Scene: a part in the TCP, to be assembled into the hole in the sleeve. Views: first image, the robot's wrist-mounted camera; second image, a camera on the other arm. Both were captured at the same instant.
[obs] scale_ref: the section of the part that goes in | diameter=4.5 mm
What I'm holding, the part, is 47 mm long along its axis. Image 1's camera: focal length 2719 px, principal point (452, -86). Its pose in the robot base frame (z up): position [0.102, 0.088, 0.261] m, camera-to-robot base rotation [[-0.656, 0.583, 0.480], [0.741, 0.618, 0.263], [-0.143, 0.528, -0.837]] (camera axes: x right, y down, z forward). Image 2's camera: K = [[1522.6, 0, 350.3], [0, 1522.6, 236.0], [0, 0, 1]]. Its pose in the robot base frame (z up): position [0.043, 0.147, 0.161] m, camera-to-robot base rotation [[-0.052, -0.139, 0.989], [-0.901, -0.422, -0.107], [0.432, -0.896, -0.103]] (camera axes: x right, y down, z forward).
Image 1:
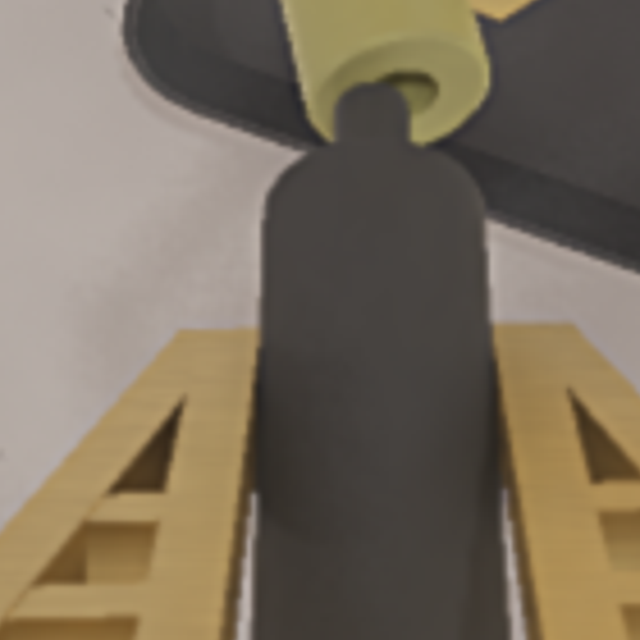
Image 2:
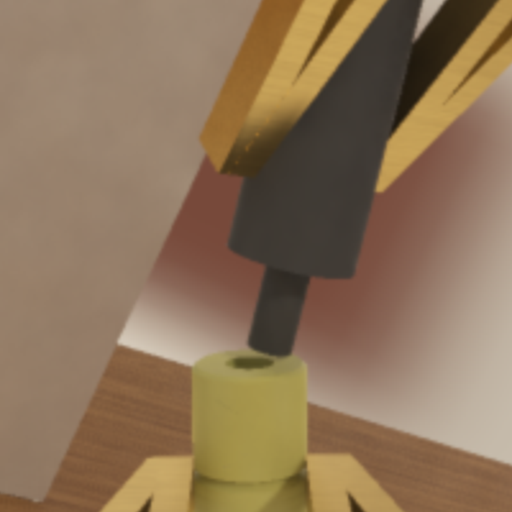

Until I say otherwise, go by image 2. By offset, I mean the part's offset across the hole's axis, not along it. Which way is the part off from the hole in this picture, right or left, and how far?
Right, 1.9 mm
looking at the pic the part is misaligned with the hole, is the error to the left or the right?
to the right
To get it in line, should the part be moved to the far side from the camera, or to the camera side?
To the camera side, 0.8 mm.
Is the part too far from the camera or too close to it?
Too far from the camera, by 0.8 mm.
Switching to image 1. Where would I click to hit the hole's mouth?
(400, 96)
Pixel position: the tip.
(371, 108)
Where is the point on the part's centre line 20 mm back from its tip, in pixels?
(376, 361)
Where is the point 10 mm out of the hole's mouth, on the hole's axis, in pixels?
(435, 228)
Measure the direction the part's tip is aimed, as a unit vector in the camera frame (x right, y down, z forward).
[-0.03, -0.62, 0.78]
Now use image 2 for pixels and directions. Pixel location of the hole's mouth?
(249, 362)
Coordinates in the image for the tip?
(269, 349)
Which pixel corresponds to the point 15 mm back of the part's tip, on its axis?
(304, 202)
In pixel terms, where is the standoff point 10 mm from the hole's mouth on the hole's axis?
(248, 262)
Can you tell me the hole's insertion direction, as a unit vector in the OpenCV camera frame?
[-0.01, 0.98, 0.18]
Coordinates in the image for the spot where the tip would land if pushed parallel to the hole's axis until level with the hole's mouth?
(269, 360)
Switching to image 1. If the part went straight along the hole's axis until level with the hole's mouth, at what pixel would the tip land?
(368, 94)
